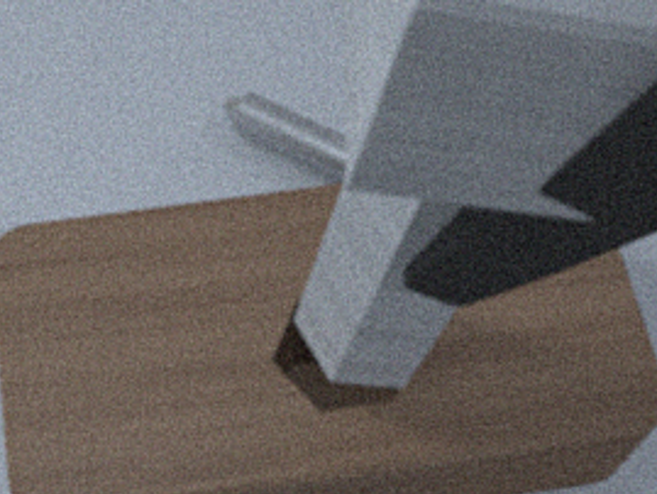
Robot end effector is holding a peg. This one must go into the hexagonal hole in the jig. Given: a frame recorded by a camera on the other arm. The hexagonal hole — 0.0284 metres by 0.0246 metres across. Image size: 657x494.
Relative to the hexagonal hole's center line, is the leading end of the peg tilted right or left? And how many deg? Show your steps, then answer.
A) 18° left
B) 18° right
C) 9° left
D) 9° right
Leading end at (365, 329)
50 mm back along its center line: (467, 128)
If it were straight, that would be at (408, 109)
The difference has a component of 61.6 px right
At about 7.63 px/mm, that's 61.6 / 7.63 = 8.1 mm
Its back end leans asin(8.1 / 50) = 9° that way, so its leading end points left
Answer: C

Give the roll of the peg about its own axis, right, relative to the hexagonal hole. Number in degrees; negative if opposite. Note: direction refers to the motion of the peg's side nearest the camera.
-10

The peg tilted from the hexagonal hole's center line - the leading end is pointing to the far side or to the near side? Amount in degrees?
far side, 1°

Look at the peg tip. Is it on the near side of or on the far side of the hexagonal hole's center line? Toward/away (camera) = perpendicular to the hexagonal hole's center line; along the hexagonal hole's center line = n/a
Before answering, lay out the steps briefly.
Leading end at (365, 329), hexagonal hole at (344, 350)
Gap along the axis ≈ 5.9 mm
Pushed straight in, it lands at (361, 347)
Its miss has a component of 5.6 px to the far side
Scale that way ≈ 4.55 px/mm
Offset = 5.6 / 4.55 = 1.2 mm
Answer: far side
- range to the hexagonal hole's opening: 17.7 cm
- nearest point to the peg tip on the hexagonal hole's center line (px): (347, 332)
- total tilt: 9°
